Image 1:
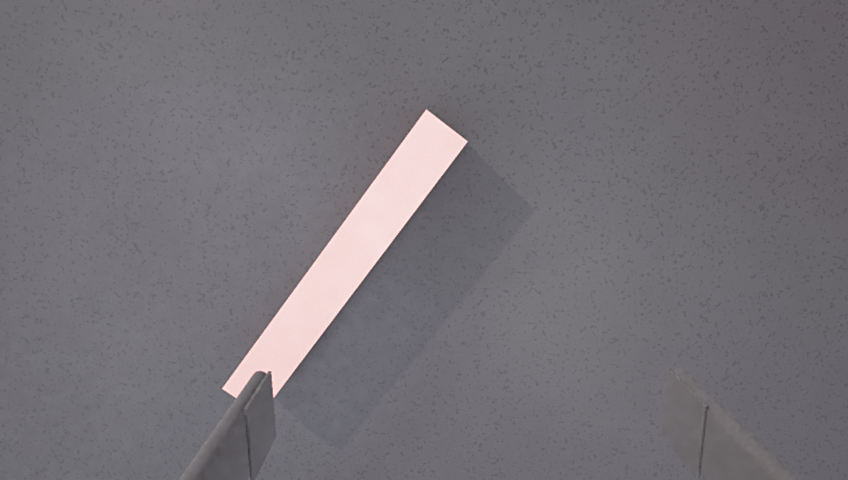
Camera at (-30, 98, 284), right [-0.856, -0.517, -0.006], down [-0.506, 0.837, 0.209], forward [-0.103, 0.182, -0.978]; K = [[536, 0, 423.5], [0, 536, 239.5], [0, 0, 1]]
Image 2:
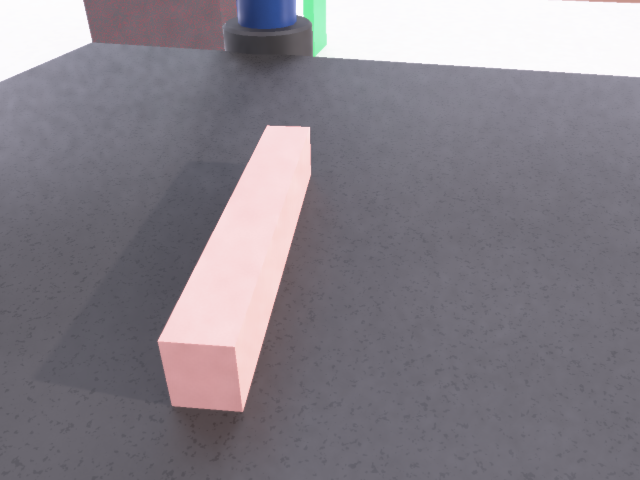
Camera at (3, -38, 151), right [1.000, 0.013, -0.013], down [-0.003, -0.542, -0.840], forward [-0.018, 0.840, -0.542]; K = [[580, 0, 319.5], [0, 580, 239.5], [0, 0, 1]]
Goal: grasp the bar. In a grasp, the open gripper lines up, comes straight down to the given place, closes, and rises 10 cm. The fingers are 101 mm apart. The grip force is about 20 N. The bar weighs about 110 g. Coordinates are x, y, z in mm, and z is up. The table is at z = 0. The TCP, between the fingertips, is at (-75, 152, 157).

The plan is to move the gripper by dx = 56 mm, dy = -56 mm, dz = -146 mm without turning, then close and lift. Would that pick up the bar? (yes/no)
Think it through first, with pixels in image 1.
Open fingertips: (309, 112) and (512, 110)
Their height above the table: 10 mm
Way in: clear.
The fingers overlap it by 19 mm from their tips.
They meet a corner or a slope.
That's too steep for friction to hold.
Answer: no

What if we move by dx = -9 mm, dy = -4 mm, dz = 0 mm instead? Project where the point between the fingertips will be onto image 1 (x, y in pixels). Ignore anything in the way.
(506, 406)

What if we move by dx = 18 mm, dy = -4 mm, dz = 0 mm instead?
(416, 354)

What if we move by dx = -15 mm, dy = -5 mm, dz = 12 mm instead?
(535, 443)
